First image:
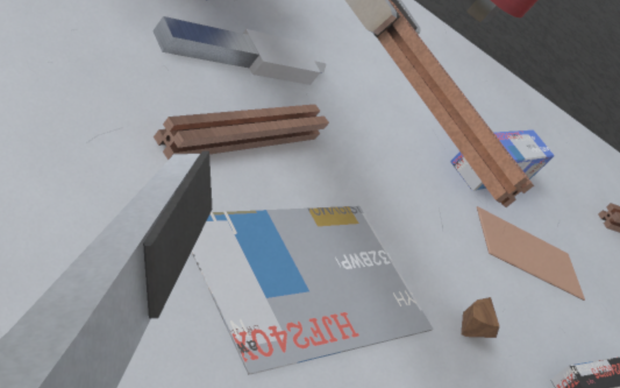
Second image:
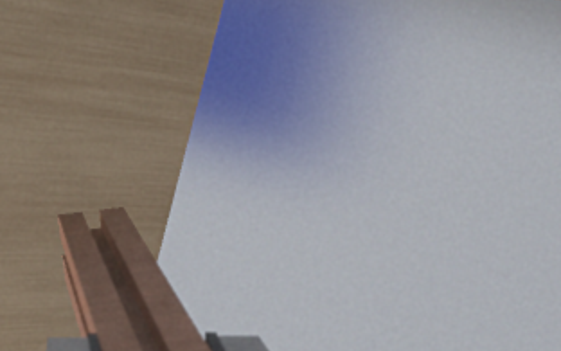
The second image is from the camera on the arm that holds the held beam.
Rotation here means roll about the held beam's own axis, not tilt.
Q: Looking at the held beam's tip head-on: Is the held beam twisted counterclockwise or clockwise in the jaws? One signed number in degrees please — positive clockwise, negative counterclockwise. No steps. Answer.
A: 6
